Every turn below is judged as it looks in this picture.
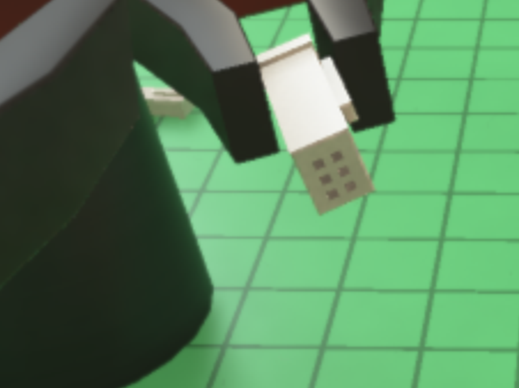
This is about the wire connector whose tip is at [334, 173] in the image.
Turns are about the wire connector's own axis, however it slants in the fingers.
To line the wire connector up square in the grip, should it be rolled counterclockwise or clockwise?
clockwise

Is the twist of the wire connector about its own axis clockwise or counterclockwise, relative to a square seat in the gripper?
counterclockwise
